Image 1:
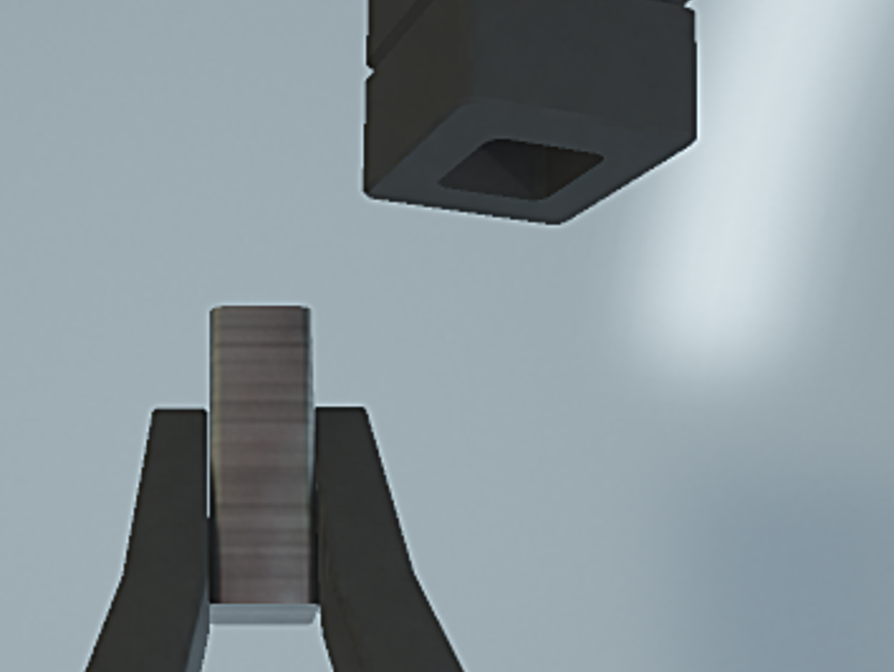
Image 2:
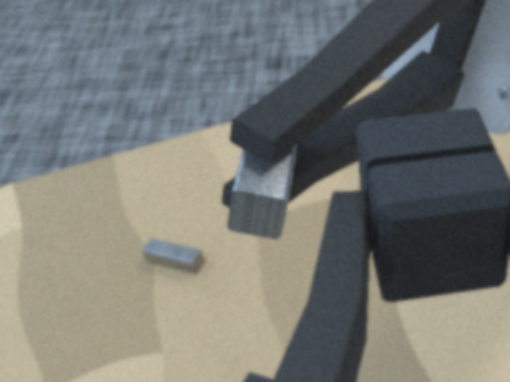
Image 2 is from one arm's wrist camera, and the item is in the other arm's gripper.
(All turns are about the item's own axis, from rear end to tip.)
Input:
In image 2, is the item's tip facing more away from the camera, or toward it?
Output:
toward
